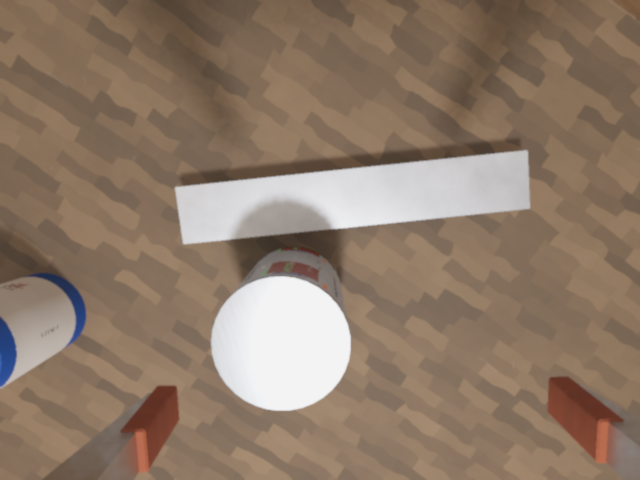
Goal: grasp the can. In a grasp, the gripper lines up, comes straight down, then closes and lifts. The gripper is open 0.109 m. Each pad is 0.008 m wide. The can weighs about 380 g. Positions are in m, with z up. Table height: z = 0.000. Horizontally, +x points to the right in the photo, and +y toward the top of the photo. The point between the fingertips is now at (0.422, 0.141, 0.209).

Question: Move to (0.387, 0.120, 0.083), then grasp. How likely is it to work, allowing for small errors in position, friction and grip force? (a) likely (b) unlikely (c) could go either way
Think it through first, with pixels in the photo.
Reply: Open fingertips: (191, 327) and (374, 323)
Their height above the table: 0.083 m
Way in: clear.
The fingers overlap it by 0.027 m from their tips.
Width at the pads: 0.073 m
Once gripped, the pads press on it head-on.
Weight: about 380 g
Center of mass: (288, 313), 0.002 m horizontally from the middle of where it's gripped
The pads can hold that.
Answer: a

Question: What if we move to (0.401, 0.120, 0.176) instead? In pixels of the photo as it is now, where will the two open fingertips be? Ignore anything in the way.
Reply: (154, 410) and (442, 404)

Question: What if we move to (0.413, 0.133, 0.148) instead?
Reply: (203, 349) and (452, 343)

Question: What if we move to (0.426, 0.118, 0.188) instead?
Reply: (211, 434) and (522, 427)

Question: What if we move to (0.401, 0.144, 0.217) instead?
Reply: (91, 407) and (485, 399)

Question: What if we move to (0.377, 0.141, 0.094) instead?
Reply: (167, 299) and (361, 294)

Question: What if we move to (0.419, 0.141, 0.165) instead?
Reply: (206, 346) and (480, 340)

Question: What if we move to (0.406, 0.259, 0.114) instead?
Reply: (201, 71) and (427, 64)
